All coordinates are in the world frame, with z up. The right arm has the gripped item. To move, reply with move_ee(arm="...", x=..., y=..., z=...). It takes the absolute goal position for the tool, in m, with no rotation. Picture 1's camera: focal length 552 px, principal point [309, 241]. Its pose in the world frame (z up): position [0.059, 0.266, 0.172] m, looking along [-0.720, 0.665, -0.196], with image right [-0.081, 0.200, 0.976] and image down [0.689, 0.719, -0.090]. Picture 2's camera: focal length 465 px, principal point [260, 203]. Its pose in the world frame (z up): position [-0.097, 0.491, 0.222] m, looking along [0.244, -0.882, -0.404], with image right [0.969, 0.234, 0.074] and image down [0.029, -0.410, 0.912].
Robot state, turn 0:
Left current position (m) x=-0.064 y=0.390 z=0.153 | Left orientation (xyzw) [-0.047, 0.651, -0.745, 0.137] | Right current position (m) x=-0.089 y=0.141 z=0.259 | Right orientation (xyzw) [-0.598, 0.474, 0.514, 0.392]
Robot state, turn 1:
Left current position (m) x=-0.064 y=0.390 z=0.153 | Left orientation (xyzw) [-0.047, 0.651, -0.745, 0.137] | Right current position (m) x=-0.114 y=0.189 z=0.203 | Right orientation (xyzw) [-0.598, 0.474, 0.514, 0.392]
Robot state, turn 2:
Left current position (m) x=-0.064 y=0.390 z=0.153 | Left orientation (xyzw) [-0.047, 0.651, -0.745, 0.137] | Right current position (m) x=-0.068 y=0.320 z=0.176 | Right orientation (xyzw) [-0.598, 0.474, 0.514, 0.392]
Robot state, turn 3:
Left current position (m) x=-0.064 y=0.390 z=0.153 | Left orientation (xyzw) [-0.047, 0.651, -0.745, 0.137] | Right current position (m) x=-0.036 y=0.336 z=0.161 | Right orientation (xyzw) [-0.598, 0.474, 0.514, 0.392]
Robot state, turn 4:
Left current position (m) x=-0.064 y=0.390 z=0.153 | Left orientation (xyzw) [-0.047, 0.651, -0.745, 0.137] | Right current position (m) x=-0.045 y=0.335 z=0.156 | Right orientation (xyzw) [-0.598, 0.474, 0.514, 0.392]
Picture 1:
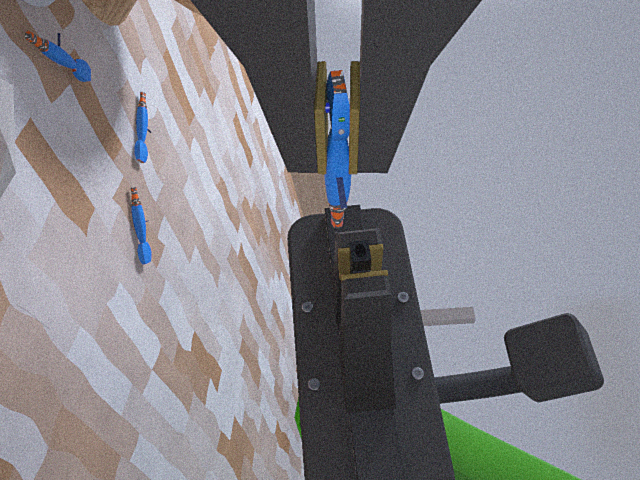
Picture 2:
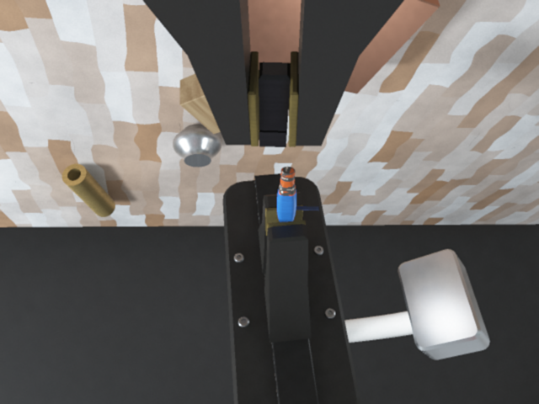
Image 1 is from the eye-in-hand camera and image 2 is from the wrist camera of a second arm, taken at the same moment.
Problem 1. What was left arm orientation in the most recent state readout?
[-0.047, 0.651, -0.745, 0.137]
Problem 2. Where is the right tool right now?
x=-0.045 y=0.335 z=0.156
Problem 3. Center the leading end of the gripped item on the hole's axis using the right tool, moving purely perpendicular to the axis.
move_ee(arm="right", x=-0.051, y=0.335, z=0.162)
